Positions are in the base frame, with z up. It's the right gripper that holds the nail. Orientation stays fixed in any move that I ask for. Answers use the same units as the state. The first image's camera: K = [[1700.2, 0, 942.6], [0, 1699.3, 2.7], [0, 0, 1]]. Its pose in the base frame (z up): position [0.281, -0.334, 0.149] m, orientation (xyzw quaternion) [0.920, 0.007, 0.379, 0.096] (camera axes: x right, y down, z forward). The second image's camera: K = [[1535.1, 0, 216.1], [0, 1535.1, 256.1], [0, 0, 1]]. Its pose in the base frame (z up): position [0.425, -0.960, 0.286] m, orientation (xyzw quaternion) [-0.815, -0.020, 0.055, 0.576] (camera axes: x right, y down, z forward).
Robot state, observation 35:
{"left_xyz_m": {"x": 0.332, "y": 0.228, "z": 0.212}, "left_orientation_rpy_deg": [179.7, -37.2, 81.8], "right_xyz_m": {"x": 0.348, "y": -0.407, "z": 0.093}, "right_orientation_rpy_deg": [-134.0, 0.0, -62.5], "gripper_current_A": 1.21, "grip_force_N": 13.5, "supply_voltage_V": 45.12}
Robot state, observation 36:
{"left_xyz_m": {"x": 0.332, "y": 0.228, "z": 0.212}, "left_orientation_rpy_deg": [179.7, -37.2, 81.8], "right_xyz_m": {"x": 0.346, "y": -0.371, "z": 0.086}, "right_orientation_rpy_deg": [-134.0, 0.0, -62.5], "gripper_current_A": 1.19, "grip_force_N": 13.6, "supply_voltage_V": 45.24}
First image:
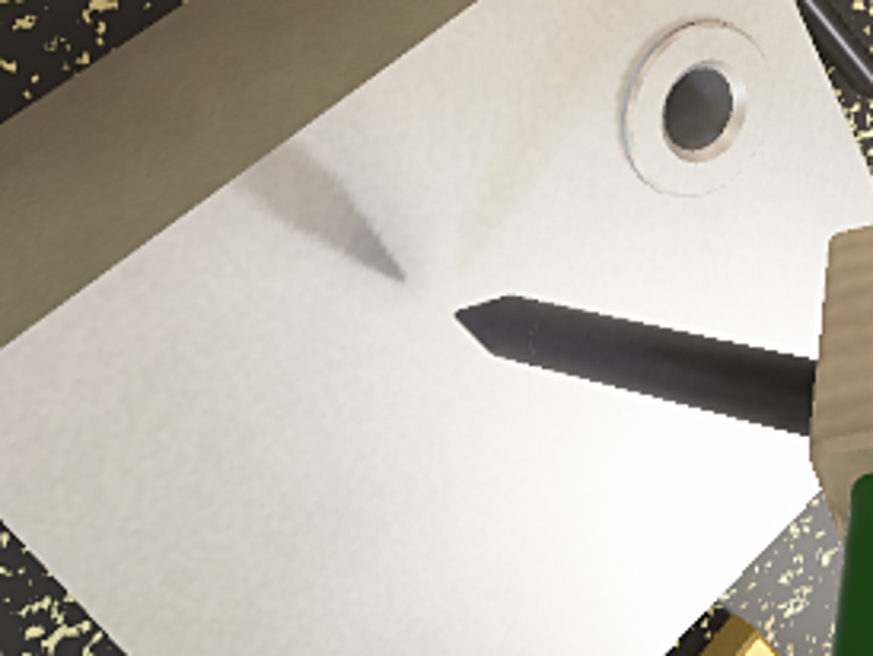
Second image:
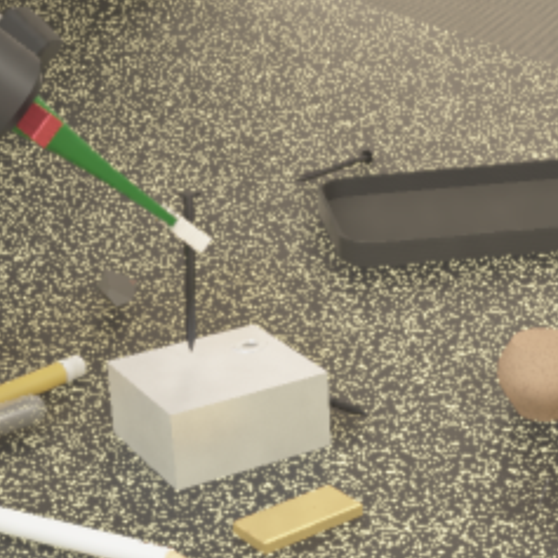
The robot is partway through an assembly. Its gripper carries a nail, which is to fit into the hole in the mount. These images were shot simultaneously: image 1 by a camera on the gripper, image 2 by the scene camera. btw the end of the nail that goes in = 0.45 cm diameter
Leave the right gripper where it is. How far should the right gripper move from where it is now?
{"x": 0.000, "y": 0.000, "z": 0.000}

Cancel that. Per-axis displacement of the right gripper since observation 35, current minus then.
{"x": -0.002, "y": 0.036, "z": -0.007}

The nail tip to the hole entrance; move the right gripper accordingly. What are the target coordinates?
{"x": 0.369, "y": -0.358, "z": 0.084}
